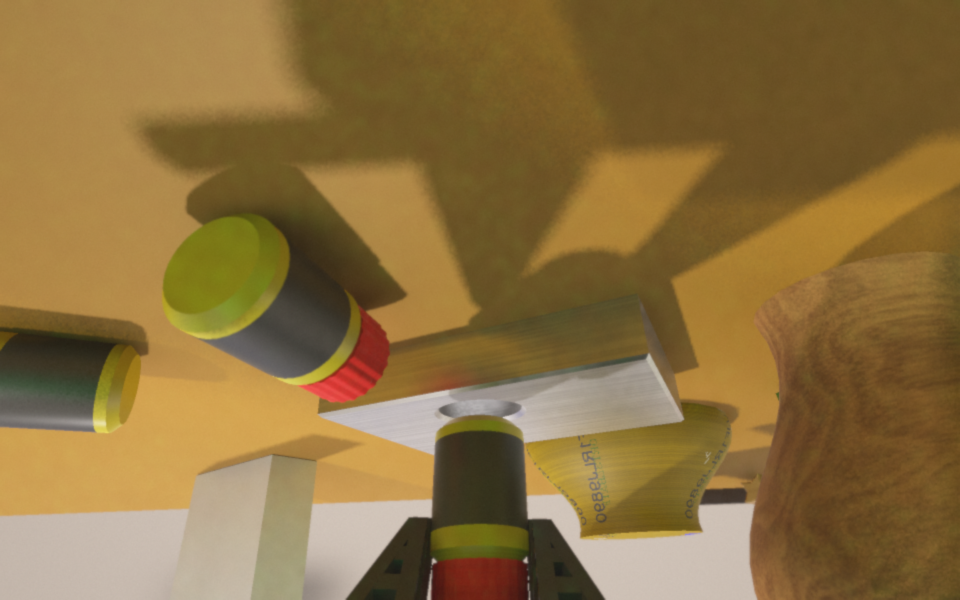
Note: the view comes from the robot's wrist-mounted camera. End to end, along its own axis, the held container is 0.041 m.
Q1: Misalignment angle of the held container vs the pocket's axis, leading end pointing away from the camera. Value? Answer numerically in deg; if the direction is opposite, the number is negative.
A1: 6
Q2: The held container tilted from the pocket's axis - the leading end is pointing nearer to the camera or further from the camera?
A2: further
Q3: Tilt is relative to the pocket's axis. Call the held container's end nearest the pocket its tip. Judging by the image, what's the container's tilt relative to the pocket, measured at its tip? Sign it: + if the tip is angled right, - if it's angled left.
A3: 2°
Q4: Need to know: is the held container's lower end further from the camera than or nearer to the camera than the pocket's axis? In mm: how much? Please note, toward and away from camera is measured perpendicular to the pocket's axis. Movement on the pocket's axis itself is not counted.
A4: nearer, 13.1 mm
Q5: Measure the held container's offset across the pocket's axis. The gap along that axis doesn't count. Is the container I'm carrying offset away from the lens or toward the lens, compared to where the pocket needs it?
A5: It's offset toward the lens.
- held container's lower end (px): (479, 427)
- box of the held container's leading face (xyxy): [444, 414, 514, 439]
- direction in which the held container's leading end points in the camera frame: [-0.01, -0.82, 0.57]
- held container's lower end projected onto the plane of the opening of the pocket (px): (478, 398)
